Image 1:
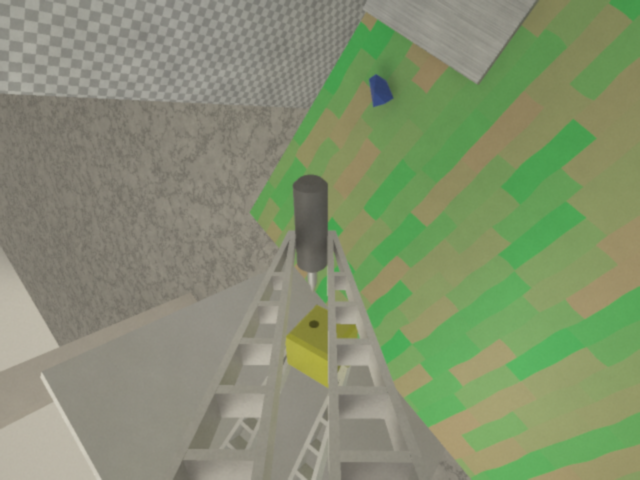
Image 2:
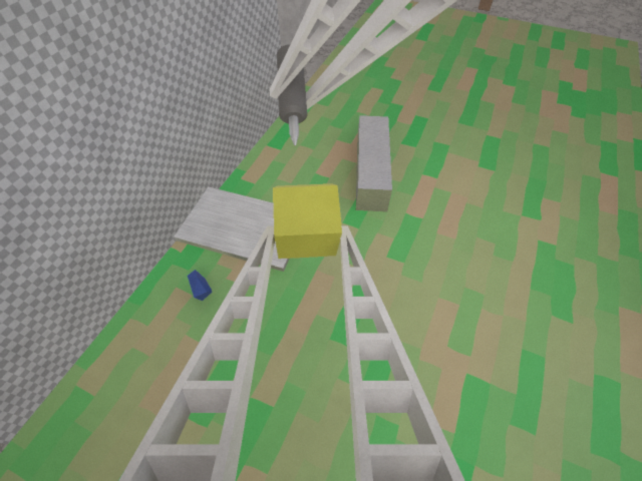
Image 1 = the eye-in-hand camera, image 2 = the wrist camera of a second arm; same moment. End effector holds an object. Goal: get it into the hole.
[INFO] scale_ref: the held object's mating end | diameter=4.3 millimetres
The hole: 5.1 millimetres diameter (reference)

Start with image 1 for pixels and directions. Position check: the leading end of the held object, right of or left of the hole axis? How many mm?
left, 0.1 mm
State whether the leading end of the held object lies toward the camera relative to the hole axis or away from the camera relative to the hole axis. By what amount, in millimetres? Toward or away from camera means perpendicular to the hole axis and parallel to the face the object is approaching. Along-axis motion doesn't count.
toward, 3.4 mm
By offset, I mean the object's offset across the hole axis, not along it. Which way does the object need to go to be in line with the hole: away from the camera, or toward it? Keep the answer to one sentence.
It needs to go away from the camera.
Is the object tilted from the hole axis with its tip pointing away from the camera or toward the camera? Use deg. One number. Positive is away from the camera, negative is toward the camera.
0.0
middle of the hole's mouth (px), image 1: [314, 324]
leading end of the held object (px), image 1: [313, 291]
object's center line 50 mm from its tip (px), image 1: [310, 189]
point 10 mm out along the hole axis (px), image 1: [313, 309]
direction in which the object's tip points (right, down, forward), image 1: [0.01, 0.82, 0.57]
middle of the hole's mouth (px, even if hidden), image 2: [293, 198]
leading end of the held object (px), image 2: [295, 145]
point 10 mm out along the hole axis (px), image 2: [292, 177]
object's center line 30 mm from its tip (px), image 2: [291, 91]
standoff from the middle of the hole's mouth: 24.2 mm
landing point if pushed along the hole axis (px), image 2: [297, 195]
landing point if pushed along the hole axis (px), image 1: [313, 329]
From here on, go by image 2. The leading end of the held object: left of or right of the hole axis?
right
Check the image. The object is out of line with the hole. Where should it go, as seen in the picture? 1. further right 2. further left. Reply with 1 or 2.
2
